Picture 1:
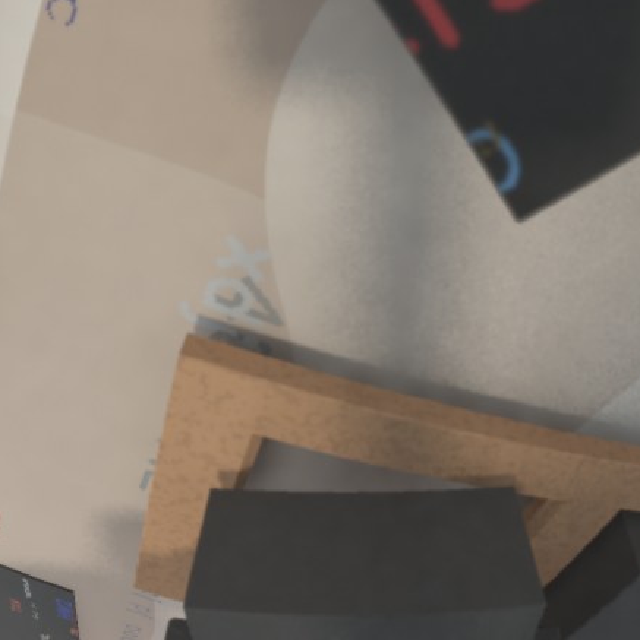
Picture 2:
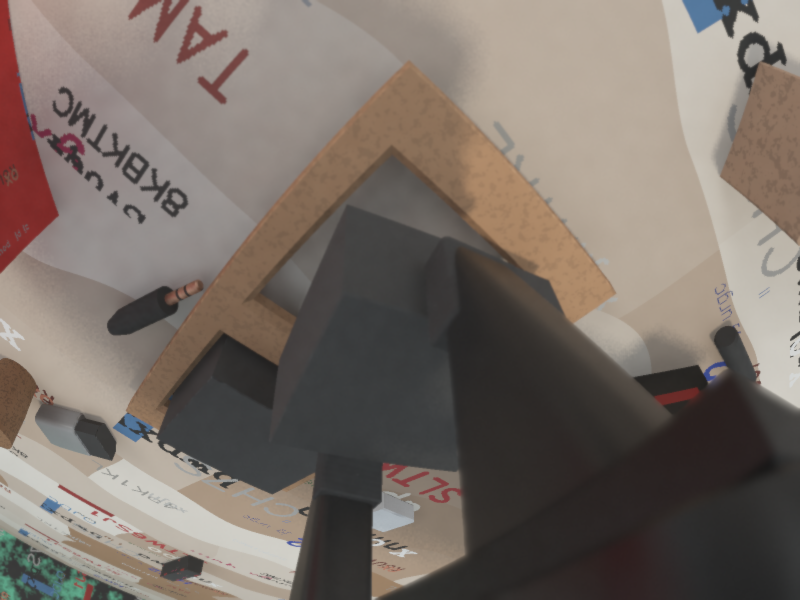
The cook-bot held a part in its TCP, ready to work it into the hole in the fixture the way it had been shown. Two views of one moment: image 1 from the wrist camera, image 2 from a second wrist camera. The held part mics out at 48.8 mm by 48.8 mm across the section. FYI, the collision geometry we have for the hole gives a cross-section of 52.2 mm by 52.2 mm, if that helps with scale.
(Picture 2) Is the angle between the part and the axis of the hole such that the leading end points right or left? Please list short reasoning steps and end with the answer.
Leading end at (406,321)
20 mm back along its center line: (414,392)
If it were straight, that would be at (407,387)
The difference has a component of 6.7 px right
At about 4.93 px/mm, that's 6.7 / 4.93 = 1.4 mm
Its tail end leans asin(1.4 / 20) = 4° that way, so its leading end points left
Final answer: Left
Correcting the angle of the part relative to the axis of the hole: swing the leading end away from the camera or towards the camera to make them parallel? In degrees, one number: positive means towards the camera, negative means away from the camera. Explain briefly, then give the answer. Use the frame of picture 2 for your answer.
If it were straight, the part would be seen about 42° from end-on
It's seen about 47° from end-on
Its tail end leans 47 - 42 = 5° away from the camera, so its leading end points towards the camera
Final answer: -5
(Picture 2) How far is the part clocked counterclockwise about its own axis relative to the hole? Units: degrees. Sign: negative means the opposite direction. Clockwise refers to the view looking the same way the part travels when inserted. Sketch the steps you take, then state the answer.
Across its leading end, its midline runs from (306,293) to (491,345)
Matched to the hole, that would run from (323,269) to (471,362)
So it's rolled about 19° counterclockwise
Final answer: +19
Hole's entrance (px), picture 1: (363,559)
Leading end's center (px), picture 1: (361,578)
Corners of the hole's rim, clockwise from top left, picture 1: (261,444), (550,506), (433,631), (207,588)
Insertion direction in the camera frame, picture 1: [0.04, -0.43, 0.90]
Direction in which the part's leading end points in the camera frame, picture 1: [0.00, -0.35, 0.94]
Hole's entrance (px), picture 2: (396,302)
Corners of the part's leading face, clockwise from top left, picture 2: (347,203), (548,279), (444,396), (279,358)
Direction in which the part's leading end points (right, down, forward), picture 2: [-0.07, -0.69, 0.72]
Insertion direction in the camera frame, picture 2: [0.00, -0.63, 0.78]
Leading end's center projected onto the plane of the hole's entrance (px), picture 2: (406,305)
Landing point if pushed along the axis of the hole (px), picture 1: (362,552)
